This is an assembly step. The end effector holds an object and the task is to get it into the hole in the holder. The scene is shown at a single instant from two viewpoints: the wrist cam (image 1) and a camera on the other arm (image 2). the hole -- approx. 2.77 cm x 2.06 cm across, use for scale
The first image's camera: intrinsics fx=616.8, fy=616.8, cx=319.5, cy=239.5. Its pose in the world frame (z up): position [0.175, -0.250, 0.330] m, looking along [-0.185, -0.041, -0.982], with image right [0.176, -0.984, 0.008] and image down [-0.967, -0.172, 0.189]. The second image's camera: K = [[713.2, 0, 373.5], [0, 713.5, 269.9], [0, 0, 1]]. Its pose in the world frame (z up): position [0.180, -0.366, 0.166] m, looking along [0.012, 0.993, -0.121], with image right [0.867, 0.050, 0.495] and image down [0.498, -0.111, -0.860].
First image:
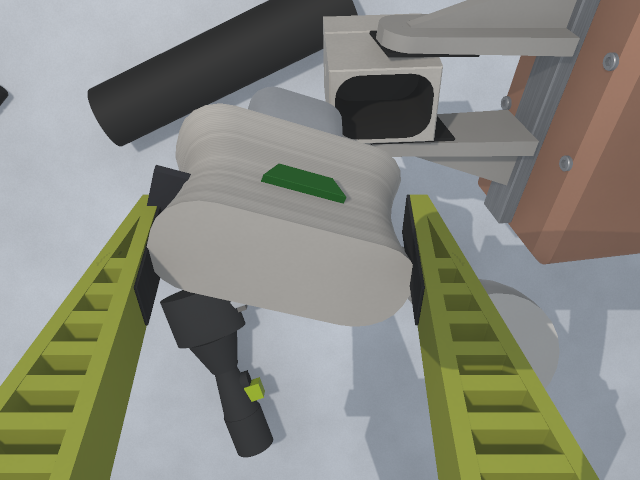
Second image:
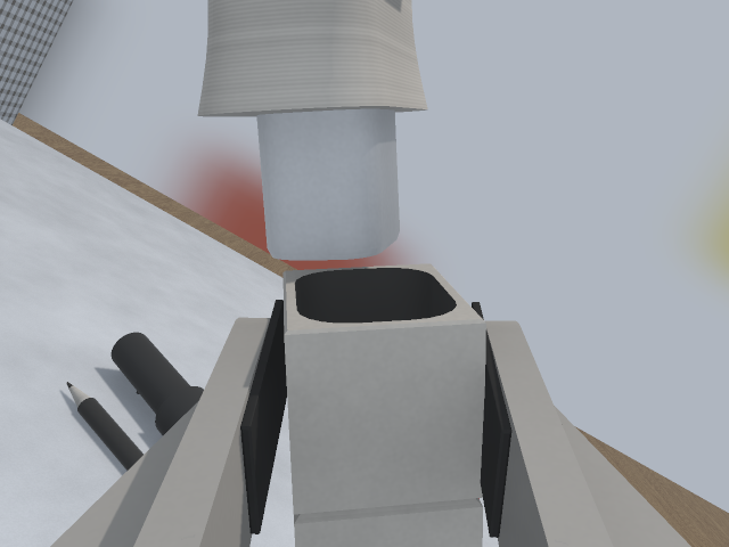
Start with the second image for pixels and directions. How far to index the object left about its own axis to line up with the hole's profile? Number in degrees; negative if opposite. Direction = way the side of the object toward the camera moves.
-20

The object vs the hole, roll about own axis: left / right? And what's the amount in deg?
left, 20°
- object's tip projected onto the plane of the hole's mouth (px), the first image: (292, 119)
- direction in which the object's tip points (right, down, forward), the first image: [0.00, -0.69, 0.72]
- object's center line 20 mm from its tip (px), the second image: (330, 127)

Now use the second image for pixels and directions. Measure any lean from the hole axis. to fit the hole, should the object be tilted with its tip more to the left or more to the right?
left
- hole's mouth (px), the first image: (383, 107)
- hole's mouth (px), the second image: (370, 291)
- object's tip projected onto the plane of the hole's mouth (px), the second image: (337, 253)

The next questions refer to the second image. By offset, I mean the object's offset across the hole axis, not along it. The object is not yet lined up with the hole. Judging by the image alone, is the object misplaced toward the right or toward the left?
Toward the left
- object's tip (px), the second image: (337, 246)

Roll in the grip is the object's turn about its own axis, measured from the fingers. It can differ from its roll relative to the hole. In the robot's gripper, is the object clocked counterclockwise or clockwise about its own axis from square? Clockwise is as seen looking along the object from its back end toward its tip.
clockwise
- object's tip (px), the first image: (292, 121)

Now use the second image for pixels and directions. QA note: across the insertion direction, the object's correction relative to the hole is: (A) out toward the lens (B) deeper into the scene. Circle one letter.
A
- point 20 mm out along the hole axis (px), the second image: (367, 144)

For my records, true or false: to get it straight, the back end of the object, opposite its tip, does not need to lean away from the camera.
True

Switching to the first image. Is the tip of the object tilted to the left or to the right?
The tip is tilted to the right.

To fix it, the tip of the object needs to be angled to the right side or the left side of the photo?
It needs to be angled to the left side.

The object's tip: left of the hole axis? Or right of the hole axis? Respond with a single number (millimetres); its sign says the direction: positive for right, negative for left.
-26.0
